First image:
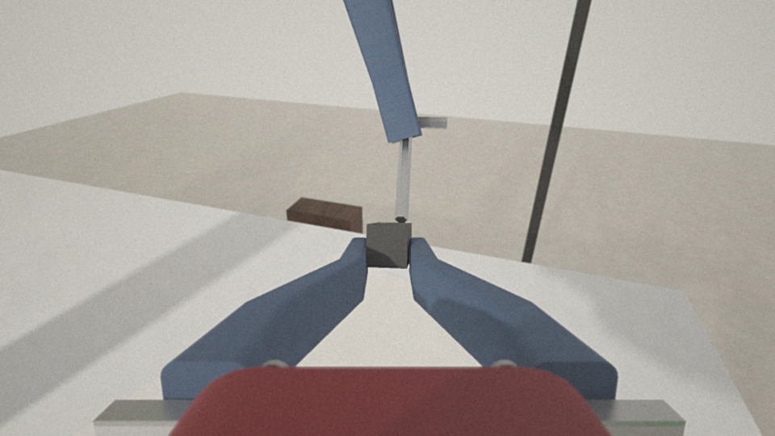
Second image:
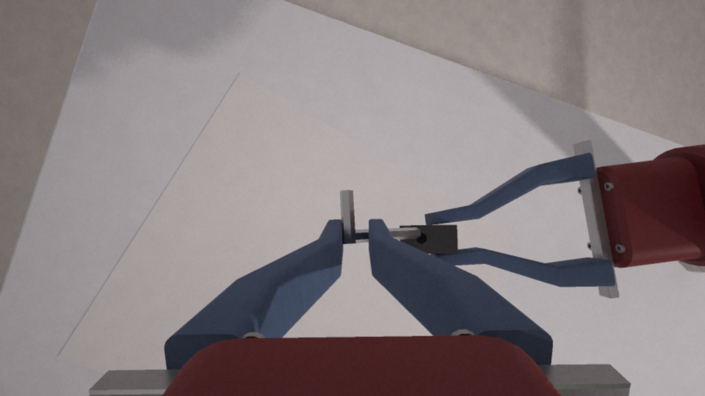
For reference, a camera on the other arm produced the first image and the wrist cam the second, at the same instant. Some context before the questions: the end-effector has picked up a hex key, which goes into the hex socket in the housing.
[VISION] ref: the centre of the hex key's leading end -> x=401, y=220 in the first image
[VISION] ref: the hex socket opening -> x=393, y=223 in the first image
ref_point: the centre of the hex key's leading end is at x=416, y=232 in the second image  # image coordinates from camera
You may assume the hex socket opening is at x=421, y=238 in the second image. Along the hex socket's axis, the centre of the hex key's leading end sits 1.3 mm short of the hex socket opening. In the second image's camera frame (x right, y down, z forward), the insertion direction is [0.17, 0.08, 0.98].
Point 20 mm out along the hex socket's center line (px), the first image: x=394, y=174
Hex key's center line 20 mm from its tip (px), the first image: x=403, y=181
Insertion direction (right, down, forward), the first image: [-0.02, 1.00, 0.01]
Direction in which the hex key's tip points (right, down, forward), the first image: [-0.07, 0.86, -0.50]
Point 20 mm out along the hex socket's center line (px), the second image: x=422, y=239
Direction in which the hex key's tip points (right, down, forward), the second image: [0.65, 0.04, 0.76]
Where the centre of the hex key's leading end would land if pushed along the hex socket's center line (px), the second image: x=416, y=232
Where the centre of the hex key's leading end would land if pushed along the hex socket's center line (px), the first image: x=401, y=223
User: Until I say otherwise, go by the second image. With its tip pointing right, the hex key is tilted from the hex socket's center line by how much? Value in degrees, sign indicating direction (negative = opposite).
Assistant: 31
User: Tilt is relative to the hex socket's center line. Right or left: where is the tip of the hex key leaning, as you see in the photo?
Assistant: right
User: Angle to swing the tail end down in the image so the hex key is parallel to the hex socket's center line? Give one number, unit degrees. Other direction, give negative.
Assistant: -1
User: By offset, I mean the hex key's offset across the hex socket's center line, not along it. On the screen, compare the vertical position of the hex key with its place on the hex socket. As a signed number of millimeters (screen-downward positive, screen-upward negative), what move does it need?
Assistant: +3.1 mm
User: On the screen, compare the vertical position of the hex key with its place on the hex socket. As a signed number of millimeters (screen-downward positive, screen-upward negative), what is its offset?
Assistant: -3.1 mm
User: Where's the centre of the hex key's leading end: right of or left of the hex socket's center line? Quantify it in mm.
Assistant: 2.4 mm left
